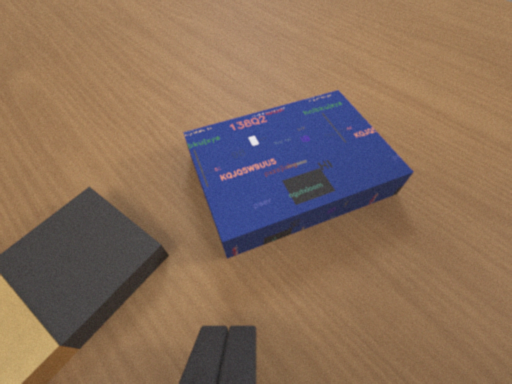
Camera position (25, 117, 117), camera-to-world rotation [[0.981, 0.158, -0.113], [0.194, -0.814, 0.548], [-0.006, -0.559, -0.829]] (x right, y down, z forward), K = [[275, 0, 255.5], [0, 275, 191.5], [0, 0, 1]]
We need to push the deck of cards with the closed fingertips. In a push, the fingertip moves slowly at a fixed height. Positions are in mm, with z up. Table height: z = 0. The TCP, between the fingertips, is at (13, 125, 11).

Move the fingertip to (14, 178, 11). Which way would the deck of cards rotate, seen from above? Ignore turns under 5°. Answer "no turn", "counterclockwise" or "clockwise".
clockwise

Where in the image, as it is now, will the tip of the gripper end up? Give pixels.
(259, 209)

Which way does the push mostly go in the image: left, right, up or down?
up

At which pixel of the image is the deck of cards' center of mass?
(290, 163)

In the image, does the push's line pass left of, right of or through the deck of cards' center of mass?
Left of it

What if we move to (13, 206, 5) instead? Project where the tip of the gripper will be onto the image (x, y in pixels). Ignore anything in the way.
(268, 169)
